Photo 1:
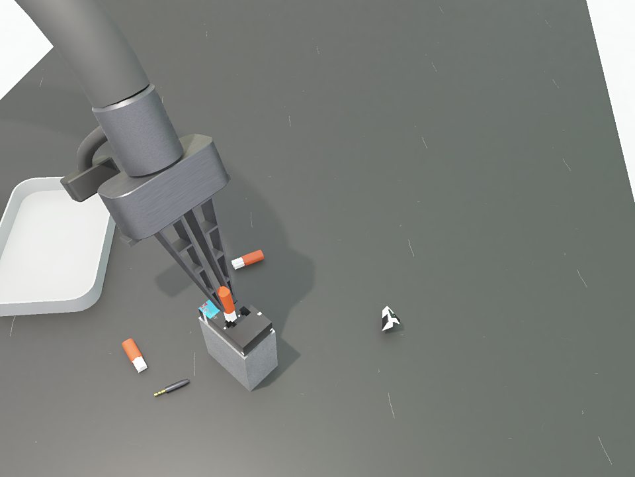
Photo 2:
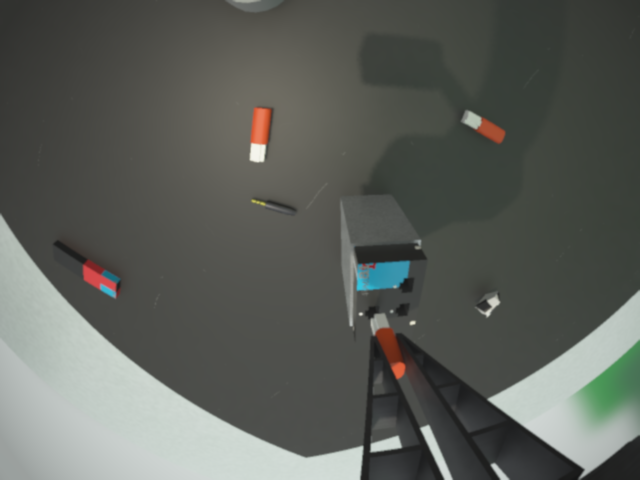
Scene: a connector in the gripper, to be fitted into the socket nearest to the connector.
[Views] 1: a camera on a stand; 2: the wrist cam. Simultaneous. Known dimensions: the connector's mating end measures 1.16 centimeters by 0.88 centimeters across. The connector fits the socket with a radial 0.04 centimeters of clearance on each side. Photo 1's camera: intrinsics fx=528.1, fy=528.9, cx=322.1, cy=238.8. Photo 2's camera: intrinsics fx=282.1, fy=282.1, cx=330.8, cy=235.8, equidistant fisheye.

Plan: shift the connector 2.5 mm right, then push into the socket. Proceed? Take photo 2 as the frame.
Not yet. That move goes the wrong way. Swing the connector's back end 7° farther from the camera, pivoting on its tip. Move the connector 2.5 mm left. Then push it straight in.
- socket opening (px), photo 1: (230, 323)
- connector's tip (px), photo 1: (231, 317)
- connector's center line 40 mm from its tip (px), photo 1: (223, 294)
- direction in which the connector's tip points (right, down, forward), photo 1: [0.06, 0.70, 0.71]
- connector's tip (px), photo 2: (379, 320)
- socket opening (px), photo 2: (373, 312)
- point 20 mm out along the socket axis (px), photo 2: (378, 334)
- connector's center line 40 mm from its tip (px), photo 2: (392, 365)
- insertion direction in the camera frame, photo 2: [-0.05, -0.48, 0.87]
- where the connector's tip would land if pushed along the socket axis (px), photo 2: (377, 311)
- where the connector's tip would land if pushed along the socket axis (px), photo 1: (231, 321)
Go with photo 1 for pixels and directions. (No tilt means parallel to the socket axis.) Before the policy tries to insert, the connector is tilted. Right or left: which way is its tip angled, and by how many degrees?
Right, 4 degrees
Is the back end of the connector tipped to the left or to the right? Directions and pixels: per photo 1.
left
